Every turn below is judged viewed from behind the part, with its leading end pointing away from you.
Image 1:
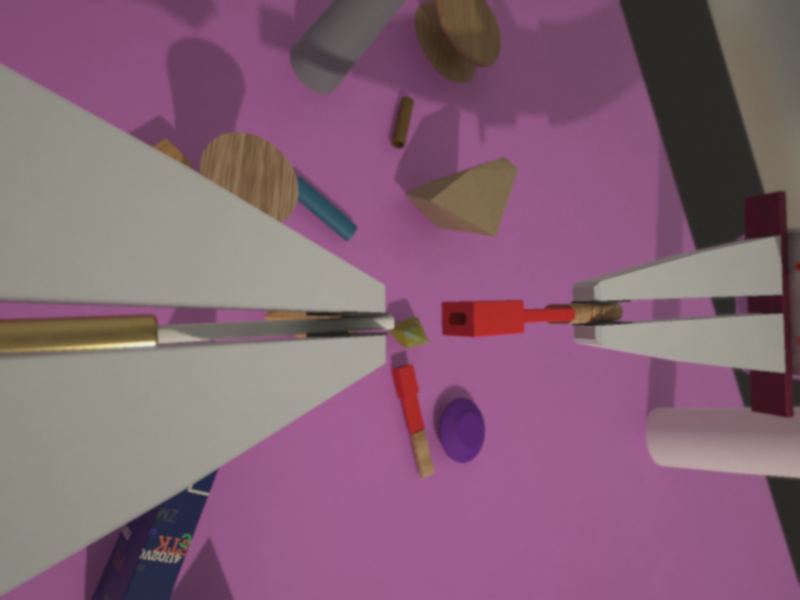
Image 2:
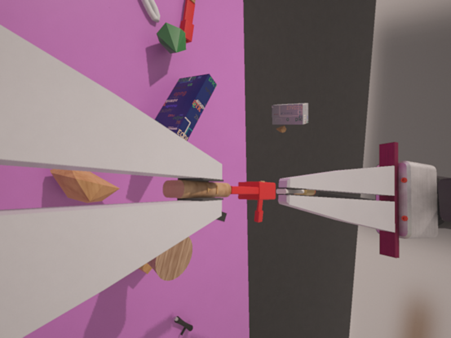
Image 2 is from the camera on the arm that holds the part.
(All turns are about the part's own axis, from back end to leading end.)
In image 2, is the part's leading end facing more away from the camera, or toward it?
Away
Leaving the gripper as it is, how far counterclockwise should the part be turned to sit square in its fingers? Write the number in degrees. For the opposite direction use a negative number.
0.0
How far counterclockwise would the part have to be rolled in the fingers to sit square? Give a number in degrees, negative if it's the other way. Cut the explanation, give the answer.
0.0
